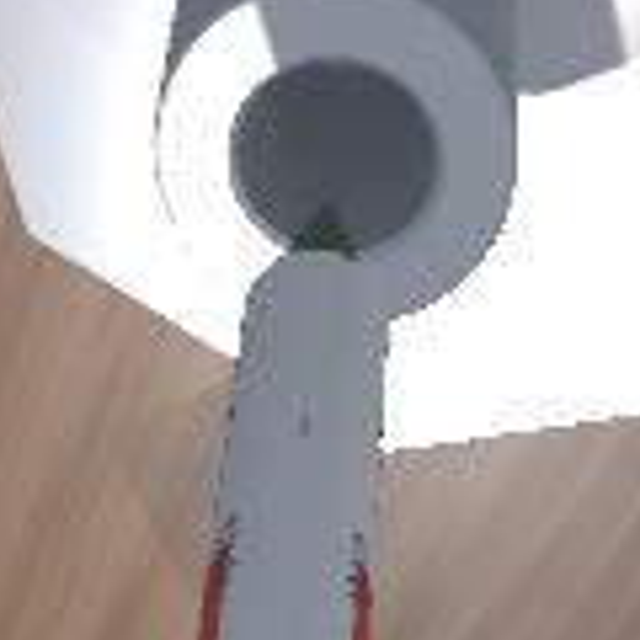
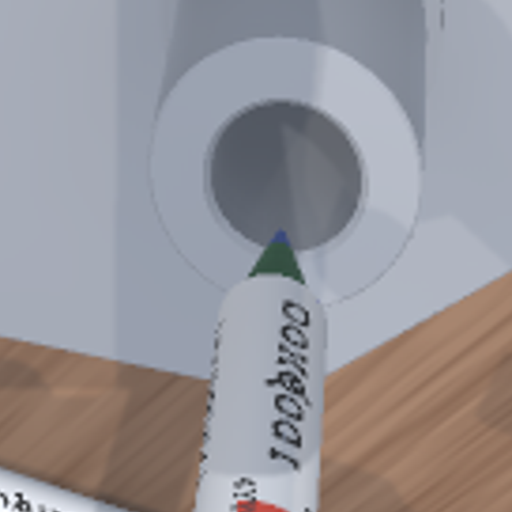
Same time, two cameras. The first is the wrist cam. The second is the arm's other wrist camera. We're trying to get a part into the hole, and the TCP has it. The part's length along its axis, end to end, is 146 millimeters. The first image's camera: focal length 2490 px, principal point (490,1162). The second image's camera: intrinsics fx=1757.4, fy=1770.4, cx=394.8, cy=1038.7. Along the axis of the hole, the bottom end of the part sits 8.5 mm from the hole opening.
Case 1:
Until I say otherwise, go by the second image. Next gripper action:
It's lined up and straight, so push it straight in.
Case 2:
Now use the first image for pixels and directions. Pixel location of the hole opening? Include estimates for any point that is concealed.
(335,164)
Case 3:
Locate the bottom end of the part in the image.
(327,208)
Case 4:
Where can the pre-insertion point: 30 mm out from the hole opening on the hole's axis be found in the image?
(320,366)
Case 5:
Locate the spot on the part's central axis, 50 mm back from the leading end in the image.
(288,592)
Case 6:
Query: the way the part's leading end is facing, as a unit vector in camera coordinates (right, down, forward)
[0.01, -0.75, 0.66]
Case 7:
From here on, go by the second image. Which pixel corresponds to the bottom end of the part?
(281,235)
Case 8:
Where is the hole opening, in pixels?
(285,183)
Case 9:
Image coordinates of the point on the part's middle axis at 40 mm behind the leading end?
(259,477)
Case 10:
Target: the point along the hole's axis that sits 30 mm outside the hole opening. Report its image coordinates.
(268,347)
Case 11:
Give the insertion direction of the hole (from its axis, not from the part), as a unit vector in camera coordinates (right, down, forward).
[0.02, -0.81, 0.59]
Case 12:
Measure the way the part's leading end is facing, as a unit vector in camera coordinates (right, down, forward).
[0.01, -0.81, 0.58]
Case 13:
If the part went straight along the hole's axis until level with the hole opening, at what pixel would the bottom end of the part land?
(285,191)
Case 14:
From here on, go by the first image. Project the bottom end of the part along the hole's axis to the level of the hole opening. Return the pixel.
(331,154)
